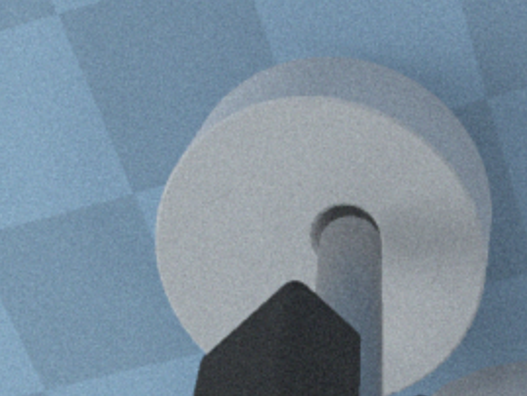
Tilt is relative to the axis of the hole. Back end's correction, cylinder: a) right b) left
b

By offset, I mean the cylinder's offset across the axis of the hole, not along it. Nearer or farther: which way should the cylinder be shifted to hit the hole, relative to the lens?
Farther

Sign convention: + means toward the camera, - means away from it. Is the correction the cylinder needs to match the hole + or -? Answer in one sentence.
The correction is -.

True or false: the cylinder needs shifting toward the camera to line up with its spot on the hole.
False

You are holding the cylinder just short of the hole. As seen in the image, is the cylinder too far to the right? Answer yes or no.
Yes

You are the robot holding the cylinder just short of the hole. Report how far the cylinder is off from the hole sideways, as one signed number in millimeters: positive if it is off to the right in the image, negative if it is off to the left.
+0.6 mm
